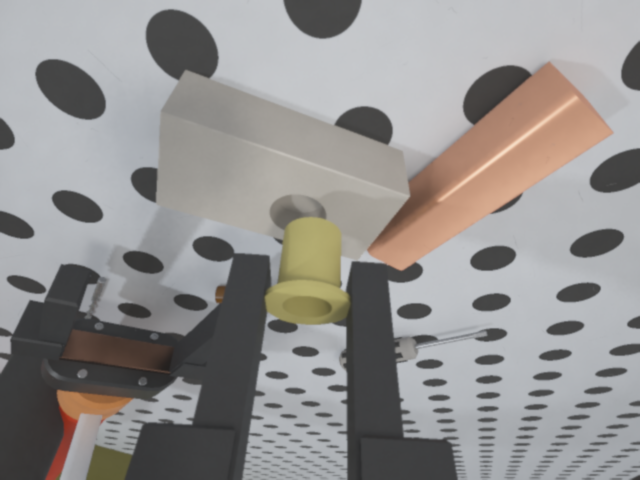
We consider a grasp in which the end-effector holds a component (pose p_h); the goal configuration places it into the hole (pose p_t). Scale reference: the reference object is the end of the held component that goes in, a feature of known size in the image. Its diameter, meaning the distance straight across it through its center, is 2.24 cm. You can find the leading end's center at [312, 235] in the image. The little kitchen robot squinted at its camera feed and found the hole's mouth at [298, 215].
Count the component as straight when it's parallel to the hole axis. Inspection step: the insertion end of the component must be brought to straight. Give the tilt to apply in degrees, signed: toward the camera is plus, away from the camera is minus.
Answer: -3.7°
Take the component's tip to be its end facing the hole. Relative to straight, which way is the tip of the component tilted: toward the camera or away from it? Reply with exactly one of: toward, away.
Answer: toward
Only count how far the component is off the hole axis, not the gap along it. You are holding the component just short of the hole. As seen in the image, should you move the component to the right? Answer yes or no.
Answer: No
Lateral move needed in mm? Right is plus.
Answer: -6.9 mm
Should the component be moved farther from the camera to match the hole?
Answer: Yes
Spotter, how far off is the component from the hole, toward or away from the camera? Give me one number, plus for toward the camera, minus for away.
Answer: +7.9 mm
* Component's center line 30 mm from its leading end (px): [307, 306]
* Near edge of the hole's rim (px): [299, 194]
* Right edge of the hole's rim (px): [326, 218]
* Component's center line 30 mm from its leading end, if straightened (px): [307, 303]
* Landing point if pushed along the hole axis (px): [315, 204]
